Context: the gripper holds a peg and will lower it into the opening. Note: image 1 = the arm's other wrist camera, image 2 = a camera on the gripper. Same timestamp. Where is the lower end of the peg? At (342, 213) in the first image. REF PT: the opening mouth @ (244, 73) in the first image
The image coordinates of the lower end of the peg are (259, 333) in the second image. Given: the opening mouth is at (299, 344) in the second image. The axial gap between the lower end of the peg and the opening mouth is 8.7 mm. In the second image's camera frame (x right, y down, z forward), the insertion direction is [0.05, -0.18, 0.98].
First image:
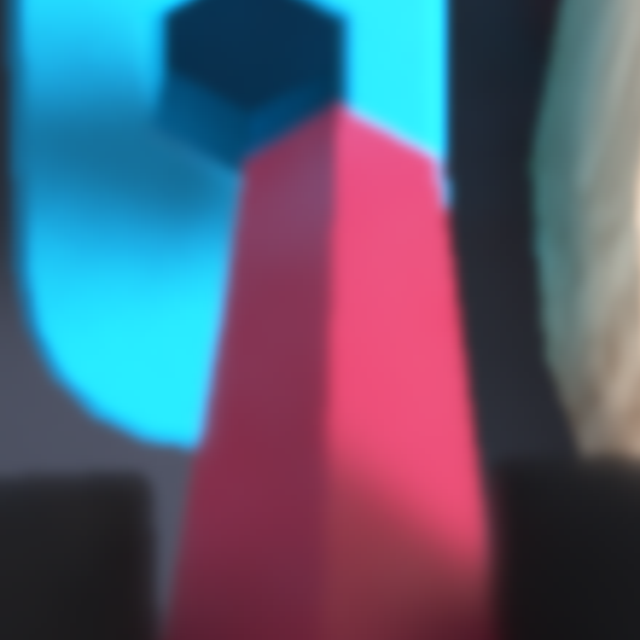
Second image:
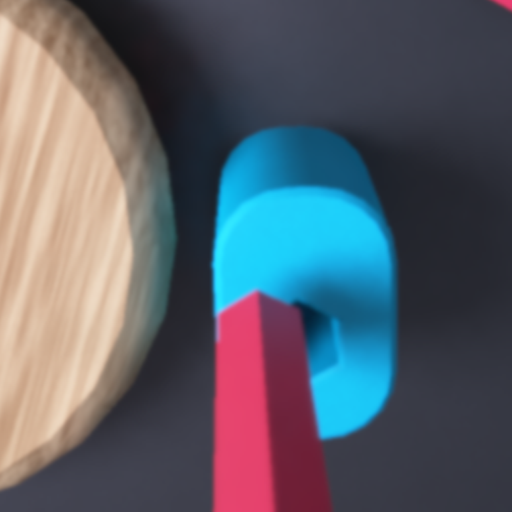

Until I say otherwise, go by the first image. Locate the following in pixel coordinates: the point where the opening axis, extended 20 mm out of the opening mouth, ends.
(239, 150)
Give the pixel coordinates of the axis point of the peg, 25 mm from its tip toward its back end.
(340, 343)
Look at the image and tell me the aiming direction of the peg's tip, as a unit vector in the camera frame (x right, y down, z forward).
[0.00, -0.14, 0.99]
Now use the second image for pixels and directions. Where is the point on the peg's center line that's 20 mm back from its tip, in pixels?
(265, 418)
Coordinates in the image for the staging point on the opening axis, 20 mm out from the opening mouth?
(307, 424)
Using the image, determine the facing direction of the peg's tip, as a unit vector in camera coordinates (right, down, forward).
[0.03, -0.19, 0.98]
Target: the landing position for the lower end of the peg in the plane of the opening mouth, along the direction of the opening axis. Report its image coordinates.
(258, 304)
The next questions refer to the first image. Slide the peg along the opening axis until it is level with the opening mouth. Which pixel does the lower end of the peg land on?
(340, 177)
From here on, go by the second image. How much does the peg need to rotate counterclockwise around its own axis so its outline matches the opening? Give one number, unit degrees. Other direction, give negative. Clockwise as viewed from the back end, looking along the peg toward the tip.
-1.1
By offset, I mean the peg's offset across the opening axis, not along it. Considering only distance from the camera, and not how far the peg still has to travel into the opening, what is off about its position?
It is too close to the camera
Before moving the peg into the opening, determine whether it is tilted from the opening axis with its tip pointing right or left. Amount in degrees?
1.3 deg left
